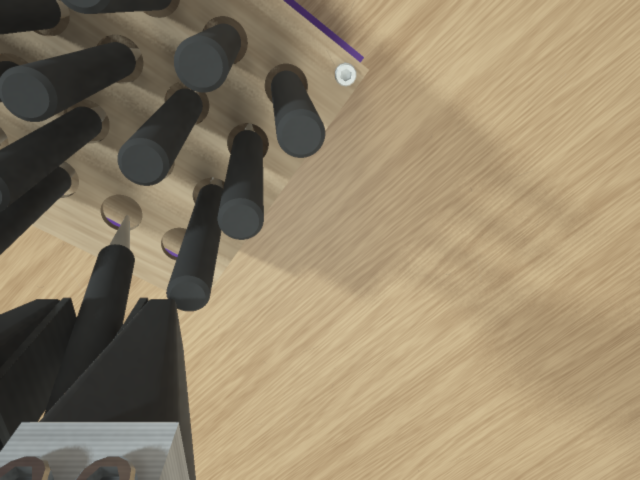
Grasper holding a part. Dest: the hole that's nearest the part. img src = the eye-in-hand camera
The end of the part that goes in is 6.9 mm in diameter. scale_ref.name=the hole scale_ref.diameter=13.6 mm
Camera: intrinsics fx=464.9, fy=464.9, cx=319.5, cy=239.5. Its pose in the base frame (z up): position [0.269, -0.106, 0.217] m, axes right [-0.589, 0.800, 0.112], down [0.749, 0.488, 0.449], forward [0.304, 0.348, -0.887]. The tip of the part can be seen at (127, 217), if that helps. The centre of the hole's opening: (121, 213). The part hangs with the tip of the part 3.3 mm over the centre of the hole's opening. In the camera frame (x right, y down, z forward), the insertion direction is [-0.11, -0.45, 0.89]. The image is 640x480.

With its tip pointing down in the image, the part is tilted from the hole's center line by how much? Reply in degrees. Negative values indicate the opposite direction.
-1
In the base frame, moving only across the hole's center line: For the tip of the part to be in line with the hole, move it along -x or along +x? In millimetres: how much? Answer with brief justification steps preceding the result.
Move right ≈ -2.7 mm, along [-0.59, 0.81, 0.00]
Move down in the image ≈ 0.0 mm, along [0.81, 0.59, 0.00]
x: -2.7 × -0.59 + 0.0 × 0.81 = 1.6 mm
Answer: +x, 1.6 mm
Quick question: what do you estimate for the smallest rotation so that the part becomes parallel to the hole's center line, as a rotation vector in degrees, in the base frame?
[7, 4, 0]
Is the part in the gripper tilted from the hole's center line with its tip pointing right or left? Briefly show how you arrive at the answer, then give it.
Tip at (127, 217)
50 mm back along its center line: (105, 300)
If it were straight, that would be at (74, 301)
The difference has a component of 30.2 px right
At about 4.35 px/mm, that's 30.2 / 4.35 = 6.9 mm
Its tail end leans asin(6.9 / 50) = 8° that way, so its tip points left
Answer: Left
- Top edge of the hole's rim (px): (117, 194)
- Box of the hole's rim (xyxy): [100, 194, 142, 231]
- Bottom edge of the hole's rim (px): (125, 231)
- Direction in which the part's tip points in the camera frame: [-0.25, -0.45, 0.86]
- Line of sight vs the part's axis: 25 degrees
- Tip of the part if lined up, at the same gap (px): (118, 217)
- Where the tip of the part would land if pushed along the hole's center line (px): (130, 213)
